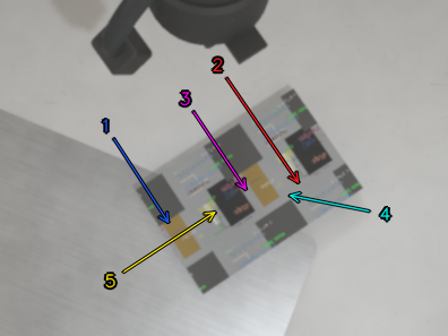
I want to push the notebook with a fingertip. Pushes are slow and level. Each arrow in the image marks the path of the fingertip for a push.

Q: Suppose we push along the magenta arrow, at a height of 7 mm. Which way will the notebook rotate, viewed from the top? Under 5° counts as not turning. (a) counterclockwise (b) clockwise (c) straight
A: c
